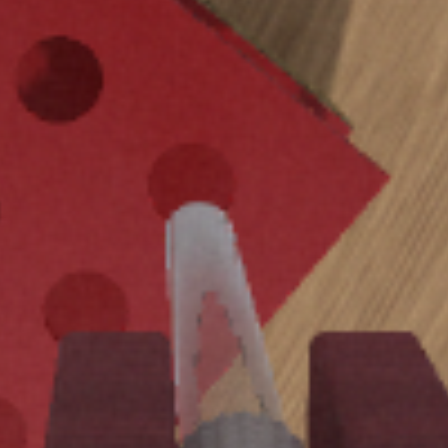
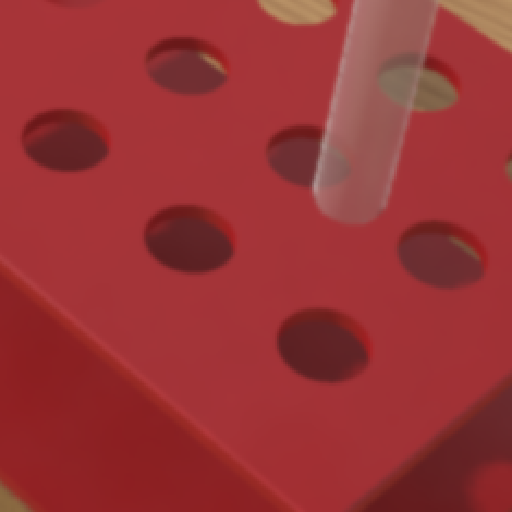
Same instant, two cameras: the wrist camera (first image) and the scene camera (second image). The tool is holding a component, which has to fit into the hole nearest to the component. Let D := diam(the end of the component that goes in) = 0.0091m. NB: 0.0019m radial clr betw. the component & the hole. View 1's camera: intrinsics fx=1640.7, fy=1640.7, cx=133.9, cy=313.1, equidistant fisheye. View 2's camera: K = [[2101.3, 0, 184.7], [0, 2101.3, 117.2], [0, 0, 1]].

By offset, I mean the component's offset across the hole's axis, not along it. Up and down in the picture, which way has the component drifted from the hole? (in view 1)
Down

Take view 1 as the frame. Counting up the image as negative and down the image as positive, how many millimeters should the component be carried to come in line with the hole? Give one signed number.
-1.2 mm

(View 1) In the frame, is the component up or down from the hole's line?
It's down from the line in the frame.
